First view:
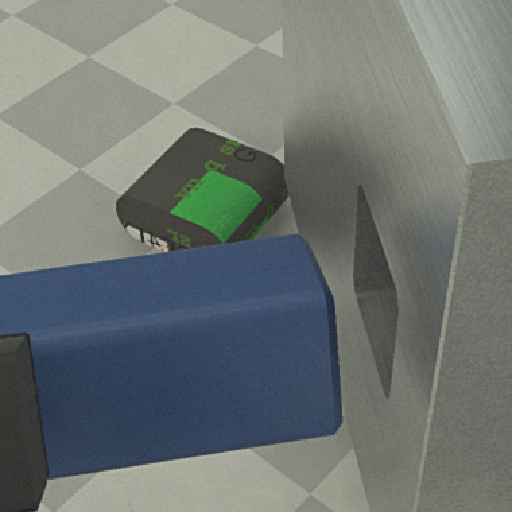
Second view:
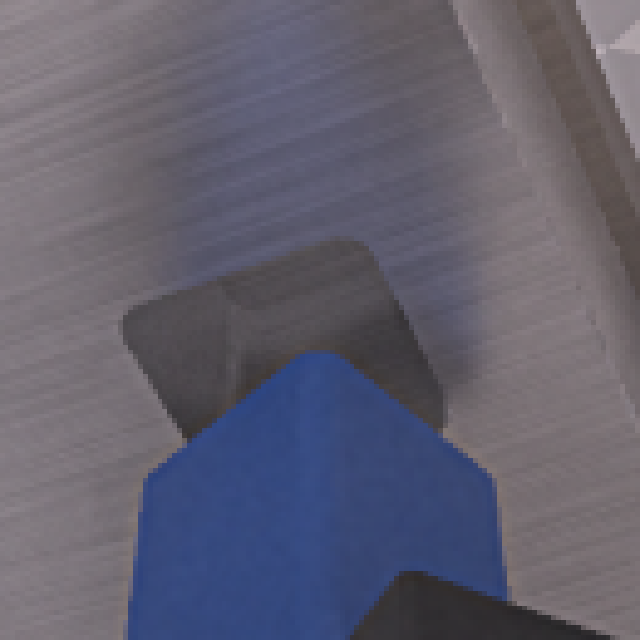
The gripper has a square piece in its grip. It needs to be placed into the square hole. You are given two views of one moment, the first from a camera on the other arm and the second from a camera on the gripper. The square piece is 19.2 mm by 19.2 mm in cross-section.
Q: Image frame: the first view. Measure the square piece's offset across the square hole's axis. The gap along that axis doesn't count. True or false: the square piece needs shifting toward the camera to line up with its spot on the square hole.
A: True

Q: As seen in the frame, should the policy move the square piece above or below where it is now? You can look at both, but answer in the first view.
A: Above

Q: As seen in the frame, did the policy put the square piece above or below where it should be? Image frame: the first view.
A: Below

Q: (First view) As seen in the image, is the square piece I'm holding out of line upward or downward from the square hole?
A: downward
